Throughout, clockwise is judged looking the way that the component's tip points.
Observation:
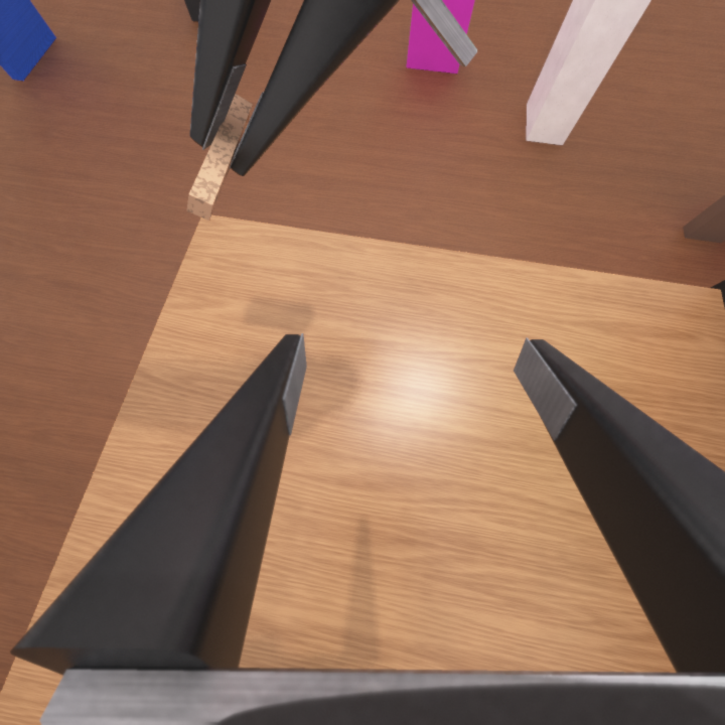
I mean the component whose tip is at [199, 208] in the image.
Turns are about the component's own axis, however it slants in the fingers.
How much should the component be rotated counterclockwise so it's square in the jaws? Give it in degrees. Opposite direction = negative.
6
